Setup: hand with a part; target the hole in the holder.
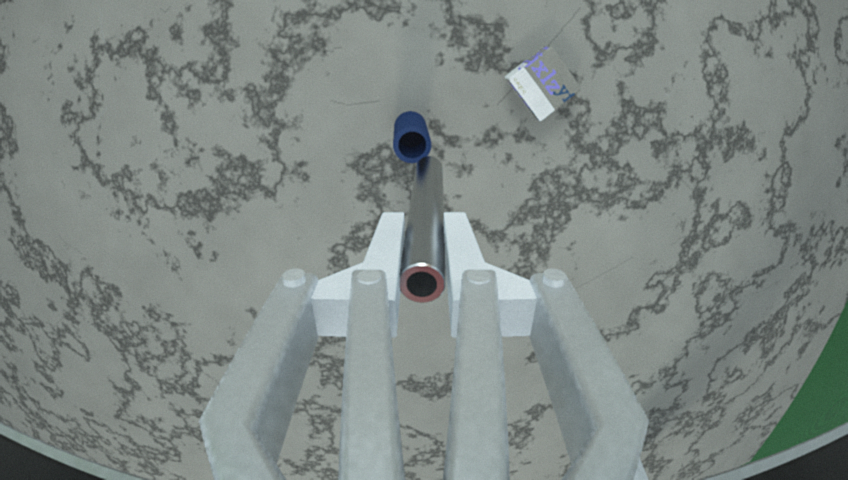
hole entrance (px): (412, 145)
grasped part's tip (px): (429, 169)
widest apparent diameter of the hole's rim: 28 px
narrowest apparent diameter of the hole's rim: 27 px
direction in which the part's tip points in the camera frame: [0.03, -0.47, 0.88]
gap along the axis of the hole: 9 mm
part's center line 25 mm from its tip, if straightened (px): (434, 192)
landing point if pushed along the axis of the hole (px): (427, 162)
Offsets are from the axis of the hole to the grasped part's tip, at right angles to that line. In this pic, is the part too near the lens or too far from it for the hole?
Too far
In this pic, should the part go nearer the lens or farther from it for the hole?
Nearer
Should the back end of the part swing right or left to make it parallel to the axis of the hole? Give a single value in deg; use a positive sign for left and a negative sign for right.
-5
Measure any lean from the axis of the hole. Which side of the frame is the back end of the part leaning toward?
Left
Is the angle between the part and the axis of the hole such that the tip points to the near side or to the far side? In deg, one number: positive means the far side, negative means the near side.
1
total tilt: 5°
